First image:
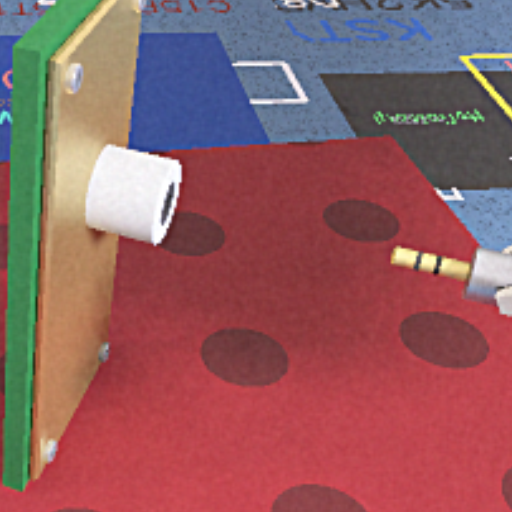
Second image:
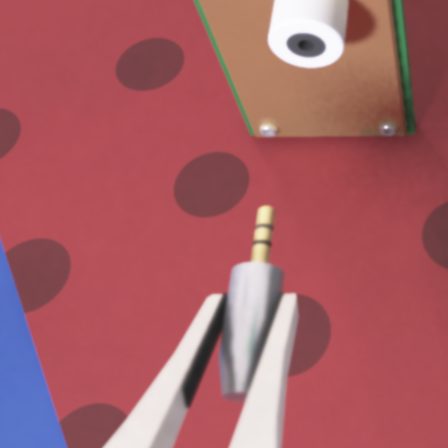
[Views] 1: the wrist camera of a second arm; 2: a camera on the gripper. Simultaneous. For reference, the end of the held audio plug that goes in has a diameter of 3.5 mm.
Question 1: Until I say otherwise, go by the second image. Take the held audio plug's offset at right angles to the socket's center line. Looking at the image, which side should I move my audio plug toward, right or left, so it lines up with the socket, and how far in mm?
Right, 3 mm
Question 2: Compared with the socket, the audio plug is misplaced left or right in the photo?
Left
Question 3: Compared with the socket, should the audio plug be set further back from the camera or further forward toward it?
Further back
